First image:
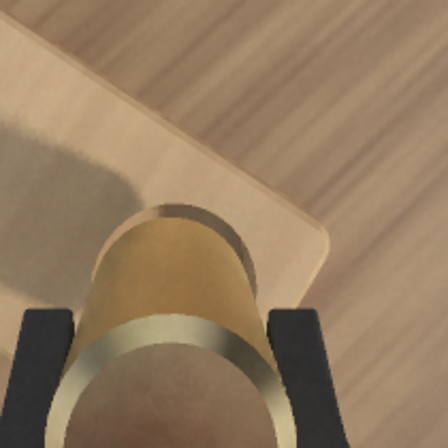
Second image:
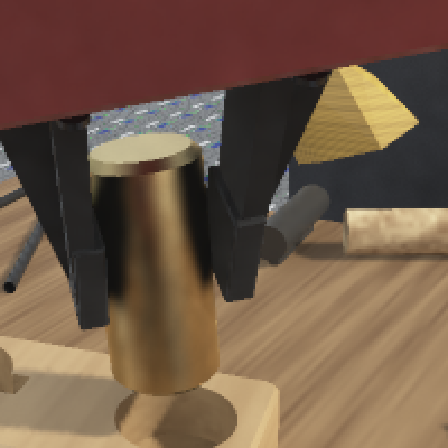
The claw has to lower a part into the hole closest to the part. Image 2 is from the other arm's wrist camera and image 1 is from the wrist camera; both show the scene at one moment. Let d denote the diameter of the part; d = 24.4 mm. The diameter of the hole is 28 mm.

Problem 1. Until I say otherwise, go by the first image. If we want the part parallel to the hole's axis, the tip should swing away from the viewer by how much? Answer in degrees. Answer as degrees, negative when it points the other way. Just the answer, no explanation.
-2
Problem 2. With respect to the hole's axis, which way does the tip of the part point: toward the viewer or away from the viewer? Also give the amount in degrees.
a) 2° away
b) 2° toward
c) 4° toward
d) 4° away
a
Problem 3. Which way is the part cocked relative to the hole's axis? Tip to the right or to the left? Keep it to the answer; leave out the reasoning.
right
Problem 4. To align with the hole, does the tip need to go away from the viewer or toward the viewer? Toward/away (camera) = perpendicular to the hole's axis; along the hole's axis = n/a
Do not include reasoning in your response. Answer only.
away
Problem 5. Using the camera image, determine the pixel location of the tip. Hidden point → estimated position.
[170, 295]
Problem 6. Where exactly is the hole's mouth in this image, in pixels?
[174, 289]
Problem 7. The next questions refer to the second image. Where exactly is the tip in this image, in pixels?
[165, 371]
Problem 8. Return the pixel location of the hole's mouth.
[175, 416]
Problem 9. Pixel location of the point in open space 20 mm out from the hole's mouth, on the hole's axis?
[172, 340]
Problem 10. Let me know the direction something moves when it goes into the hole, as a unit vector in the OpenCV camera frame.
[0.09, 0.91, 0.40]
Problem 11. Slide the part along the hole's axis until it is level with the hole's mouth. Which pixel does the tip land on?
[167, 412]
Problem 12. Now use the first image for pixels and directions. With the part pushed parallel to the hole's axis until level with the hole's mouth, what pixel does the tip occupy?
[166, 275]
